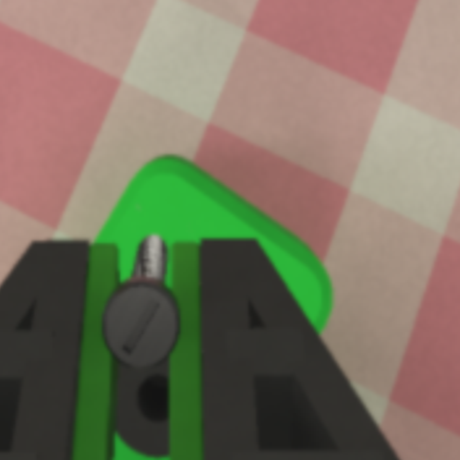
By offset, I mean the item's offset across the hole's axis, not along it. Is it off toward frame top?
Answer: Yes
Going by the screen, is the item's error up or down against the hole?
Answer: The error is up on the screen.
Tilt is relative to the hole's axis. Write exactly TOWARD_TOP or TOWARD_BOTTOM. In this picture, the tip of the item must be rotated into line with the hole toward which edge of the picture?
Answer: TOWARD_BOTTOM
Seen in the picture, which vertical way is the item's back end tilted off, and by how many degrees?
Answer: Down, 5°
